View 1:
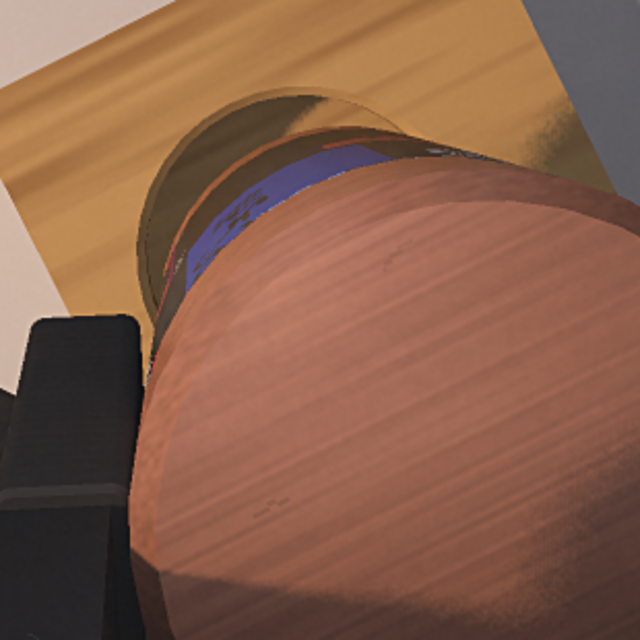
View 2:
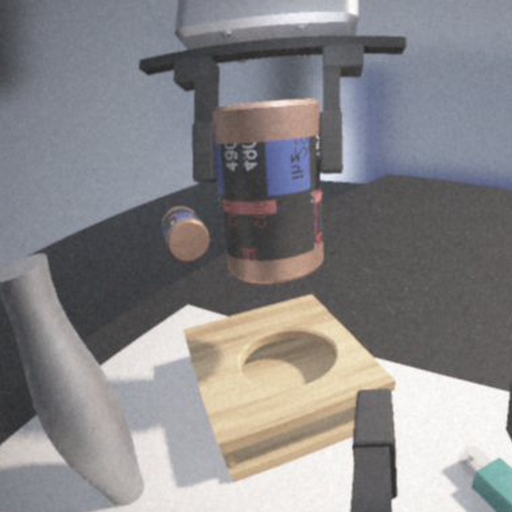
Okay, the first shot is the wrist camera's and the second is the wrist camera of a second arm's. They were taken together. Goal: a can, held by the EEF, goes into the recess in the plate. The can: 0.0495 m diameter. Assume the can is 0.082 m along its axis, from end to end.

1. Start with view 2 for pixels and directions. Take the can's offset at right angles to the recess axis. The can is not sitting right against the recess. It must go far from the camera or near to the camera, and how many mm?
Far from the camera, by 0.7 mm.
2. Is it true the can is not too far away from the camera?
Yes
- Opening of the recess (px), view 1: (303, 253)
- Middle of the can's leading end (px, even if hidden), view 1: (344, 309)
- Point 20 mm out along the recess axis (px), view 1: (315, 270)
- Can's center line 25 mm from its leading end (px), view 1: (370, 350)
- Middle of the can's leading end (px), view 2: (275, 264)
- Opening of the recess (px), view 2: (287, 354)
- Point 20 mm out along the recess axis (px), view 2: (283, 326)
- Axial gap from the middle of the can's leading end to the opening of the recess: 58.2 mm
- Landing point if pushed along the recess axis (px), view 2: (287, 355)
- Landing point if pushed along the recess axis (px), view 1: (303, 249)
